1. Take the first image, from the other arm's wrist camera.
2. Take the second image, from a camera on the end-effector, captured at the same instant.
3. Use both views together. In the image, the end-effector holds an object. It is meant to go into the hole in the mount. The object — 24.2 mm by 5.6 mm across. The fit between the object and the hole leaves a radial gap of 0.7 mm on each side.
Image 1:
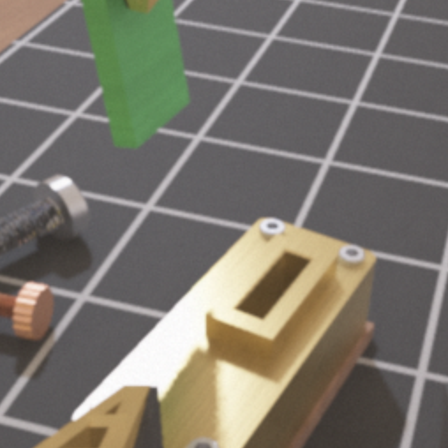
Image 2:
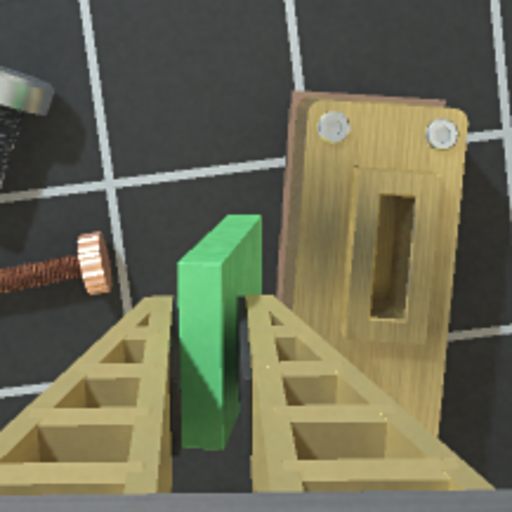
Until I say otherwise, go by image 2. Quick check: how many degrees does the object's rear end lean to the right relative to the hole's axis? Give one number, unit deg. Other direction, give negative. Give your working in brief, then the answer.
Tip at (245, 285)
30 mm back along its center line: (216, 331)
If it were straight, that would be at (255, 334)
The difference has a component of 38.9 px to the left
At about 7.18 px/mm, that's 38.9 / 7.18 = 5.4 mm
Its rear end leans asin(5.4 / 30) = 10° that way, so its tip points to the right
So: -10
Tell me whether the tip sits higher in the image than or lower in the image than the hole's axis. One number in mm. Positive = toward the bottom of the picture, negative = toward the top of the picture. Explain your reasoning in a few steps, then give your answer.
Tip at (245, 285), hole at (393, 258)
Gap along the axis ≈ 32.0 mm
Pushed straight in, it lands at (238, 248)
Its miss has a component of 9.2 px toward the top of the picture
Scale that way ≈ 4.8 px/mm
Offset = 9.2 / 4.8 = 1.9 mm
So: -1.9
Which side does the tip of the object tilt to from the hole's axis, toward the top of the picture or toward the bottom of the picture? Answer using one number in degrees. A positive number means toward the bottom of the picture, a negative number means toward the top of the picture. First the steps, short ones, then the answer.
Tip at (245, 285)
30 mm back along its center line: (216, 331)
If it were straight, that would be at (255, 334)
The difference has a component of 2.0 px toward the top of the picture
At about 7.0 px/mm, that's 2.0 / 7.0 = 0.3 mm
Its rear end leans asin(0.3 / 30) = 1° that way, so its tip points toward the bottom of the picture
So: 1
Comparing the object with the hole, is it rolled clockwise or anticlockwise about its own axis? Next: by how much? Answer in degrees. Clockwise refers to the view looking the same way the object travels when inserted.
4° anticlockwise
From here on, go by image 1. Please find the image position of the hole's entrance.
(274, 282)
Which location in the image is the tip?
(153, 123)
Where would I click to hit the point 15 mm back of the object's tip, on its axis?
(140, 58)
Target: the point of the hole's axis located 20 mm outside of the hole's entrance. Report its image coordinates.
(279, 210)
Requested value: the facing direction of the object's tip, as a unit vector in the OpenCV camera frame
[0.10, 0.84, 0.54]
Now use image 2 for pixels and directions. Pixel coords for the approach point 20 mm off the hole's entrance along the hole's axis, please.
(415, 280)
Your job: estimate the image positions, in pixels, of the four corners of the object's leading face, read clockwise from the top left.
(228, 214), (261, 215), (262, 354), (230, 353)
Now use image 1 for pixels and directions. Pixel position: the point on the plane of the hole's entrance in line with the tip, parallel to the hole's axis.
(157, 241)
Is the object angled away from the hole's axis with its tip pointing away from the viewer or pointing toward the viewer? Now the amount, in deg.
5° toward
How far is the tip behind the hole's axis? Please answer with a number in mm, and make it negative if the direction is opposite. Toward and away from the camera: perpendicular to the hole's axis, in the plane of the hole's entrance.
15.5
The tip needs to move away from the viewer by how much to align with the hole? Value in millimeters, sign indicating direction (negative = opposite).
-15.5
